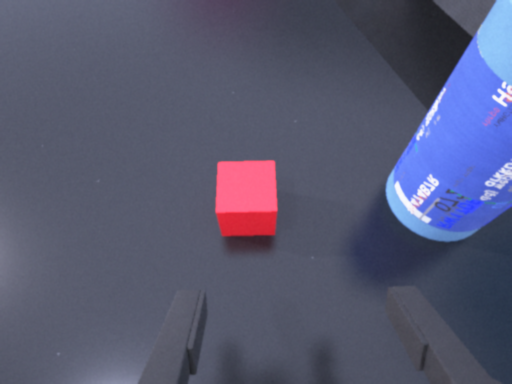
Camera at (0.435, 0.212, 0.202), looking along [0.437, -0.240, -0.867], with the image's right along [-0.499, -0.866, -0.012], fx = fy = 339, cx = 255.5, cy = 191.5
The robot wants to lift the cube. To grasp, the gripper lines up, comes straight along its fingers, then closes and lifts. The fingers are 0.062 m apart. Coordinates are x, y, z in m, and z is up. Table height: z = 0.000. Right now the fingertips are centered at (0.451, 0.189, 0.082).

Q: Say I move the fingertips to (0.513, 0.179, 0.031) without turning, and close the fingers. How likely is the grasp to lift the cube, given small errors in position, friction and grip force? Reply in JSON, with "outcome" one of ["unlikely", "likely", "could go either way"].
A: {"outcome": "could go either way"}
